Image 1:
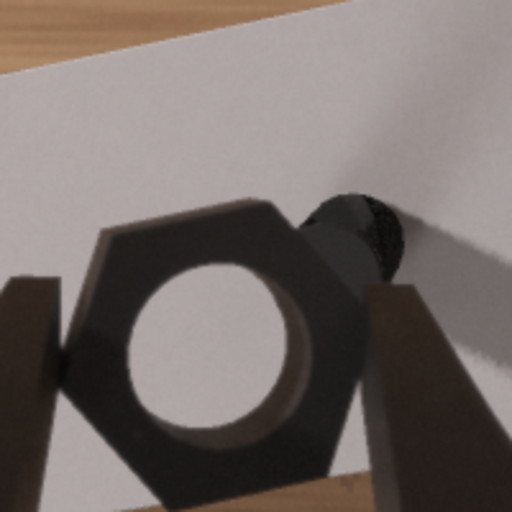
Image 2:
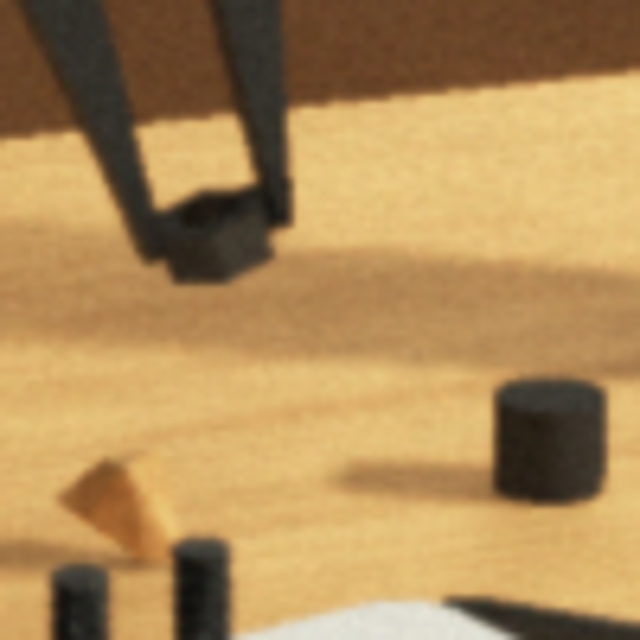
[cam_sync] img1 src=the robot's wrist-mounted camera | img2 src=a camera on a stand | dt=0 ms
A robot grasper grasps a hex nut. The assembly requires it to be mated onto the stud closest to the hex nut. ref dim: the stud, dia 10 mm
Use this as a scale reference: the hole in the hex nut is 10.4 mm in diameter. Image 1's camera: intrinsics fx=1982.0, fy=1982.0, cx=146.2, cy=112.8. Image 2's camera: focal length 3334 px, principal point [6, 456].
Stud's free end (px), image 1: [326, 280]
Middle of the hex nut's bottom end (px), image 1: [201, 342]
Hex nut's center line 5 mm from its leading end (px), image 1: [212, 350]
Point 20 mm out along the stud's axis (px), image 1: [299, 316]
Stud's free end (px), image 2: [201, 545]
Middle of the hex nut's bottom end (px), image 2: [222, 260]
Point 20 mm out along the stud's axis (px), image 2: [199, 424]
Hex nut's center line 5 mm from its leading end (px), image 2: [213, 231]
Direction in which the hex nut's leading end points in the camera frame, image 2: [0.28, 0.84, 0.46]
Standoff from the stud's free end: 46.8 mm
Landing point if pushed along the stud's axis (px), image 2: [225, 547]
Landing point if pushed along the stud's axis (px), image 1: [290, 251]
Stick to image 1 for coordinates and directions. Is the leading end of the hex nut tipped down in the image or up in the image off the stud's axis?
Down
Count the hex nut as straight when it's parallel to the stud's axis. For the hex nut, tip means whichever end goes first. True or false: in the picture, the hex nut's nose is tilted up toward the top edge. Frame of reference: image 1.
False
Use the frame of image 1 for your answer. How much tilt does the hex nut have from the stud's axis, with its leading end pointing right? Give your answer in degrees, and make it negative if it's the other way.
-17
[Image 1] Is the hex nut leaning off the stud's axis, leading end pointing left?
Yes
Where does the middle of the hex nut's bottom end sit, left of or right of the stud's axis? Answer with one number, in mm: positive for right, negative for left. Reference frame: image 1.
-3.0
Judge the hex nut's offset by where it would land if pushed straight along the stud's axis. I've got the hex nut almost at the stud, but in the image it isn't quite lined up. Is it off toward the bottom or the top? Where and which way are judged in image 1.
top
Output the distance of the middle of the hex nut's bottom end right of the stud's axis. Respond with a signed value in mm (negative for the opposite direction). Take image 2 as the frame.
3.7
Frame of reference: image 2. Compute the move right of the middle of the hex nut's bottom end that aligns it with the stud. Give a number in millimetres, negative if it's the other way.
-3.7
